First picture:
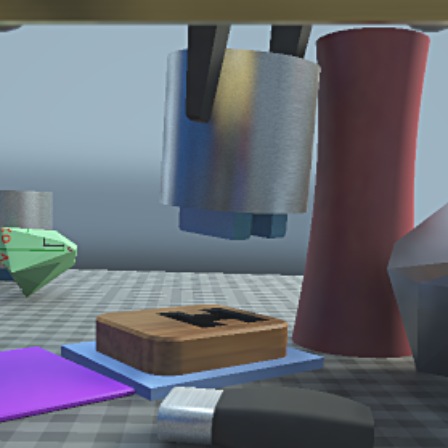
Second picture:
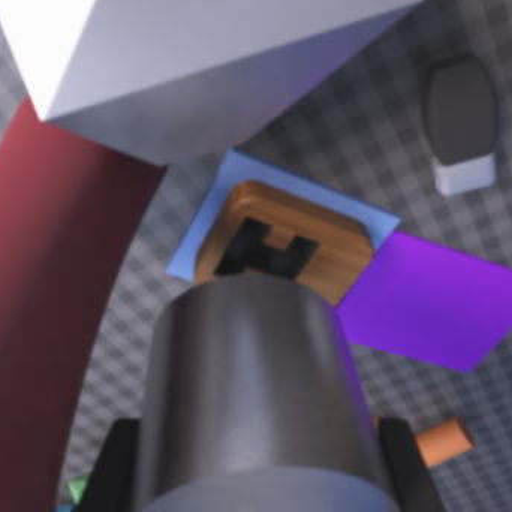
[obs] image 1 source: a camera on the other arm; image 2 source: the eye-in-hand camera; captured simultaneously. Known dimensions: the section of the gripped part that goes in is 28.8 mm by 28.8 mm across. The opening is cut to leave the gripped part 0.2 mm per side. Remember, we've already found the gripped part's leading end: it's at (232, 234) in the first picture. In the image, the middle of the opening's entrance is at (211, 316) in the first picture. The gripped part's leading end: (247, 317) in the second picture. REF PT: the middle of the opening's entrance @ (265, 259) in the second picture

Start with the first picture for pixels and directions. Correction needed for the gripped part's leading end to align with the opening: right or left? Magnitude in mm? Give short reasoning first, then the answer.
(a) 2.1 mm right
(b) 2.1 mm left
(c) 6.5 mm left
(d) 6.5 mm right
Leading end at (232, 234), opening at (211, 316)
Gap along the axis ≈ 30.9 mm
Pushed straight in, it lands at (229, 314)
Its miss has a component of 17.2 px right
Scale that way ≈ 2.64 px/mm
Offset = 17.2 / 2.64 = 6.5 mm
=> c

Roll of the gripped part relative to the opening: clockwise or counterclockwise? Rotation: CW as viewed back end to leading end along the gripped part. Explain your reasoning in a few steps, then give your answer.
Across its leading end, its midline runs from (207, 229) to (259, 238)
Matched to the opening, that would run from (210, 229) to (255, 239)
So it's rolled about 7° counterclockwise
=> Counterclockwise

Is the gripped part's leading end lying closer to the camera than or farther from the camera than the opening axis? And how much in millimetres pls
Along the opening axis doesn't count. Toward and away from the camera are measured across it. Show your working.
The first picture: leading end at (232, 234), opening at (211, 316)
The second picture: leading end at (247, 317), opening at (265, 259)
Let g be the gap along the axis, d the offset away from the first picture's camera, and s the offset to the right in the first picture
s ≈ 6.5 mm
In the first picture it looks 31.3 mm out along the axis: 0.98 g + 0.18 d = 31.3
In the second picture it looks -7.3 mm across the axis (right is positive): -0.93 d - 0.36 s = -7.3
Solving: g = 31.0 mm, d = 5.3 mm
=> 5.3 mm farther

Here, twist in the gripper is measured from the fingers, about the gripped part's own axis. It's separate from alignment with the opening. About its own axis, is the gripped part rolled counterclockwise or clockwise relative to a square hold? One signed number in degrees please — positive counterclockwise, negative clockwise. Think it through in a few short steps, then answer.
Across its leading end, its midline runs from (207, 229) to (259, 238)
Square in the fingers, that would run from (200, 230) to (265, 238)
So it's rolled about 19° clockwise
=> -19

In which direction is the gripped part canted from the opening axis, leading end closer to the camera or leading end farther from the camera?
Farther
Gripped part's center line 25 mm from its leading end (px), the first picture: (236, 167)
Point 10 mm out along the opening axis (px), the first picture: (212, 290)
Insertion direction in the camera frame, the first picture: [-0.03, 0.99, 0.10]
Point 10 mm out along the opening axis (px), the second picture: (267, 278)
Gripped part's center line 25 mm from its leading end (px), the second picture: (253, 386)
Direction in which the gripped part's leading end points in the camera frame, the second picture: [-0.09, -0.45, 0.89]
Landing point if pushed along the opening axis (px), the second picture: (245, 252)

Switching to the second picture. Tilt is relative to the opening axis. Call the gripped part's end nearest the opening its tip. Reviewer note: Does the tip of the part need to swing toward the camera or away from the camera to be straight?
The tip needs to swing 3° toward the camera.

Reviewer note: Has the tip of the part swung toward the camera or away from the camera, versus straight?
The tip has swung 3° away from the camera.
